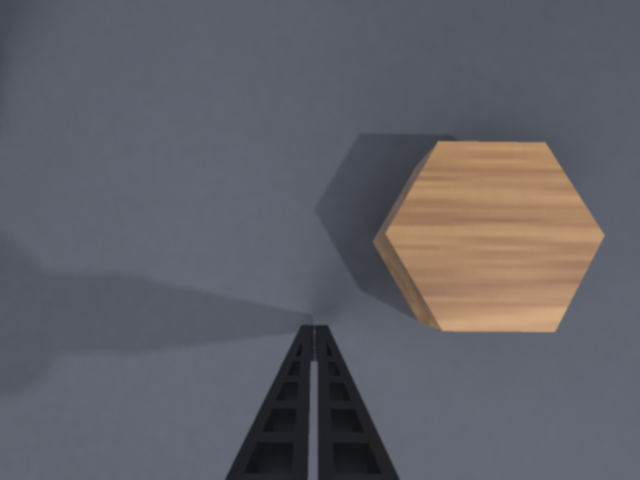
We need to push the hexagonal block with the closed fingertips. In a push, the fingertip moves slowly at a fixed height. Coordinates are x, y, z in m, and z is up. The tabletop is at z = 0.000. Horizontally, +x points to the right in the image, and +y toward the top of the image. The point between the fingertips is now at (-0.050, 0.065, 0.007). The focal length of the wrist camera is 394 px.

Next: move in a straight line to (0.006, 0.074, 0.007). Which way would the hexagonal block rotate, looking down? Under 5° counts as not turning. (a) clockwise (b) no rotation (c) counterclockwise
c
